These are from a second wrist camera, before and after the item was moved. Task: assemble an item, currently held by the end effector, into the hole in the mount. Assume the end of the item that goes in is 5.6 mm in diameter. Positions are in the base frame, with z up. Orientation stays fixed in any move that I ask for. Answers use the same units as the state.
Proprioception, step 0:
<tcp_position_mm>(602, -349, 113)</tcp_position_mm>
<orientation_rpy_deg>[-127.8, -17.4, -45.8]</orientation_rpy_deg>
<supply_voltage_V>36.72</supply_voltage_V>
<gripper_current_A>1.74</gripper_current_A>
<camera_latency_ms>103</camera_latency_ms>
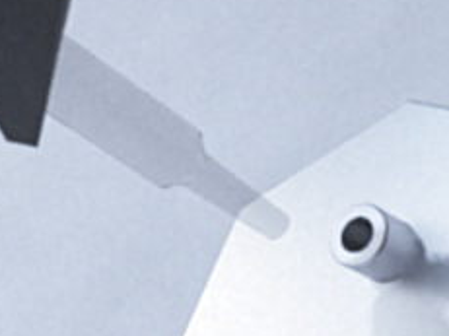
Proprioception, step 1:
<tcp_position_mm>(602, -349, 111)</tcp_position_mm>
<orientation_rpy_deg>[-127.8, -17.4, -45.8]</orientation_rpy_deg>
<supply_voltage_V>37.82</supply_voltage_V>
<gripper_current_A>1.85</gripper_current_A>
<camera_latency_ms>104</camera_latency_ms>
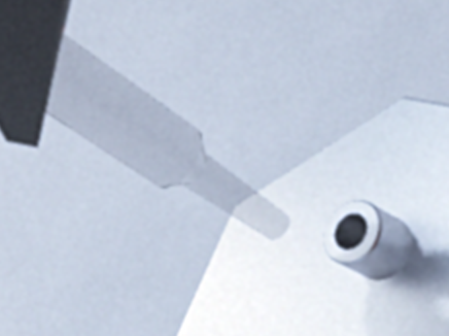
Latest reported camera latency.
104 ms

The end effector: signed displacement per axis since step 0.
(0, 0, -2)

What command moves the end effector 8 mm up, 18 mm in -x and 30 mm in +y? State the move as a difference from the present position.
(-18, 30, 8)
